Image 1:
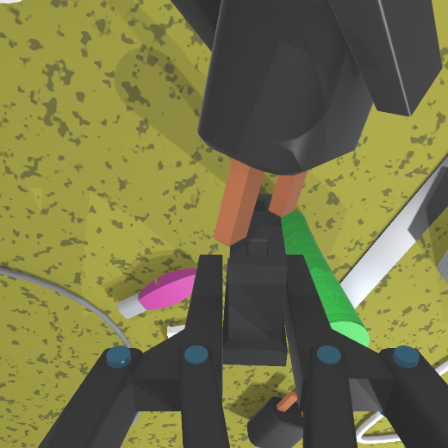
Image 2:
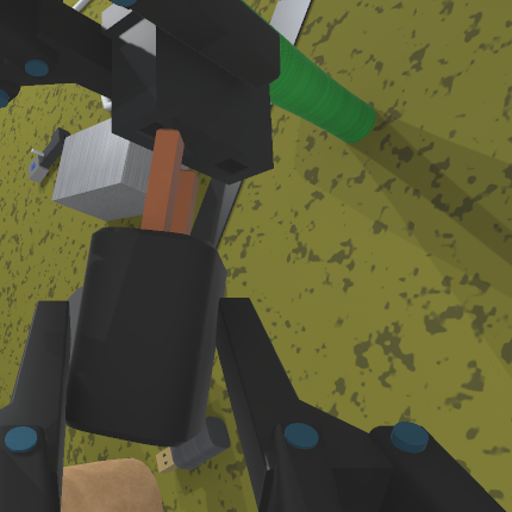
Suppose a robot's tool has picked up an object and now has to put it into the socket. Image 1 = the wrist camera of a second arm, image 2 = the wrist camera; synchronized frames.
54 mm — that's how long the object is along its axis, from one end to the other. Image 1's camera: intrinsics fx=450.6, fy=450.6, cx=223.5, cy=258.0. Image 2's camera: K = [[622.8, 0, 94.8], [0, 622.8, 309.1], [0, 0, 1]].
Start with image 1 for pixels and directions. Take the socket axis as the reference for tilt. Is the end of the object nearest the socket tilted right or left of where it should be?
left
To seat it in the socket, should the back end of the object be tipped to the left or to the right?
left
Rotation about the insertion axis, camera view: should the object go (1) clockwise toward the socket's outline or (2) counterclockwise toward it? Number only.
2
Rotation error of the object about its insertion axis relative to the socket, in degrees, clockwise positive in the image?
+34
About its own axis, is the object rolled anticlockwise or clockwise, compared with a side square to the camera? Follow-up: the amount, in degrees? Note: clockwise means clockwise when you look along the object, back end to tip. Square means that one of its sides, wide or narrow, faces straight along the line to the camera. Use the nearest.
clockwise, 25 degrees
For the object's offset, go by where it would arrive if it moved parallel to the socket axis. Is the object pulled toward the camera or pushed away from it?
pulled
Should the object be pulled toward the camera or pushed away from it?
pushed
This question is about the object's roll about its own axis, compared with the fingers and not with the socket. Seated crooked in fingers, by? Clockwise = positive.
-15°
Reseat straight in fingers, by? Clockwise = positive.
+15°
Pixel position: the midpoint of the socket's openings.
(256, 224)
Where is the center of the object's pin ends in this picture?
(257, 224)
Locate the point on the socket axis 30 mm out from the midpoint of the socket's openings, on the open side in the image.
(262, 91)
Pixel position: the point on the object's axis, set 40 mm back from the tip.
(314, 29)
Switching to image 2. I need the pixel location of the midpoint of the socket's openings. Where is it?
(197, 151)
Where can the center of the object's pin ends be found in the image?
(180, 155)
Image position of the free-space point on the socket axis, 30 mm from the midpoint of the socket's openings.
(200, 295)
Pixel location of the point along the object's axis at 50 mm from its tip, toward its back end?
(139, 409)
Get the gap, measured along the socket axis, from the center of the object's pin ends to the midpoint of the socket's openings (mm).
3 mm
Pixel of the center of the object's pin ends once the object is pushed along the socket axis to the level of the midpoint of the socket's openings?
(180, 143)
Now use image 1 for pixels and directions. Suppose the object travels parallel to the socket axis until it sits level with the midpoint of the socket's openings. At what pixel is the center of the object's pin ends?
(256, 234)
